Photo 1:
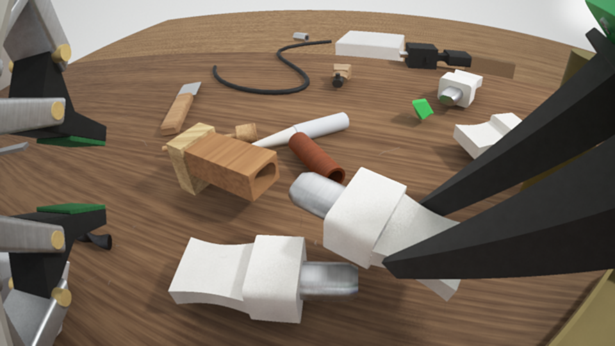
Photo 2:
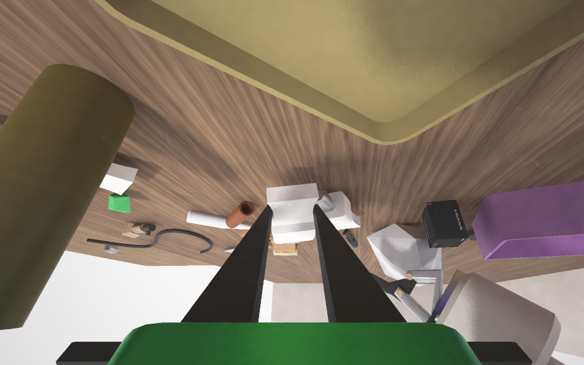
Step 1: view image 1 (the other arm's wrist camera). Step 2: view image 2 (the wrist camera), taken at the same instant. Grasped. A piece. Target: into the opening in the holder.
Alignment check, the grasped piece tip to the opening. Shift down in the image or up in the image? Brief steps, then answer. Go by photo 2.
Leading end at (293, 238), opening at (282, 232)
Gap along the axis ≈ 27.9 mm
Pushed straight in, it lands at (293, 246)
Its miss has a component of 14.2 px down in the image
Scale that way ≈ 1.06 px/mm
Offset = 14.2 / 1.06 = 13.4 mm
Answer: up
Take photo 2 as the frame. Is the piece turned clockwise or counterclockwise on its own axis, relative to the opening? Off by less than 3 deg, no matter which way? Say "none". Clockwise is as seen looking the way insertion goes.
counterclockwise
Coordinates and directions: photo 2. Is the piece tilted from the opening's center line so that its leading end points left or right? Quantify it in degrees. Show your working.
Leading end at (293, 238)
50 mm back along its center line: (292, 210)
If it were straight, that would be at (291, 219)
The difference has a component of 0.9 px right
At about 1.56 px/mm, that's 0.9 / 1.56 = 0.6 mm
Its rear end leans asin(0.6 / 50) = 1° that way, so its leading end points left
Answer: left, 1 deg
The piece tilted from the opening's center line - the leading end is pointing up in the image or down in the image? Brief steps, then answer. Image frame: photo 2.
Leading end at (293, 238)
50 mm back along its center line: (292, 210)
If it were straight, that would be at (291, 219)
The difference has a component of 8.4 px up in the image
At about 1.48 px/mm, that's 8.4 / 1.48 = 5.7 mm
Its rear end leans asin(5.7 / 50) = 7° that way, so its leading end points down in the image
Answer: down
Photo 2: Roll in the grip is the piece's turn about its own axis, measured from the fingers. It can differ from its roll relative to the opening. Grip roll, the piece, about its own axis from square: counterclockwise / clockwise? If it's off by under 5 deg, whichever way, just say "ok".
counterclockwise
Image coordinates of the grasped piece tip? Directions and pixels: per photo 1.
(297, 185)
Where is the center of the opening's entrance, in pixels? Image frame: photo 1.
(265, 176)
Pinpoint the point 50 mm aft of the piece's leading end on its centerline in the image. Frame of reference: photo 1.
(409, 238)
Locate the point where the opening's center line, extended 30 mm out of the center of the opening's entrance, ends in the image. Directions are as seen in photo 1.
(316, 196)
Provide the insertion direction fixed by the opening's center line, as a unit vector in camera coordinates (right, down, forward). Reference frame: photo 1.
[-0.84, -0.29, 0.46]
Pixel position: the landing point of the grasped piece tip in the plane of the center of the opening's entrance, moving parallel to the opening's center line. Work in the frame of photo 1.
(246, 166)
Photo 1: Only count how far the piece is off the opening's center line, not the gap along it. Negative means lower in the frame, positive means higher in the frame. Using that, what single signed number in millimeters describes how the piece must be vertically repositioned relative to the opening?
-1.4 mm
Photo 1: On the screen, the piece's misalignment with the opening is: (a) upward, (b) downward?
(a) upward
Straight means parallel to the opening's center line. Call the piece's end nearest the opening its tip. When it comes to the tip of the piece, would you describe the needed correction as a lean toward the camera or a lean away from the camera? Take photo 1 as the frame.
Away
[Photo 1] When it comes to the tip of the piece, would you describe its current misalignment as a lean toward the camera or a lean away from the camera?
Toward
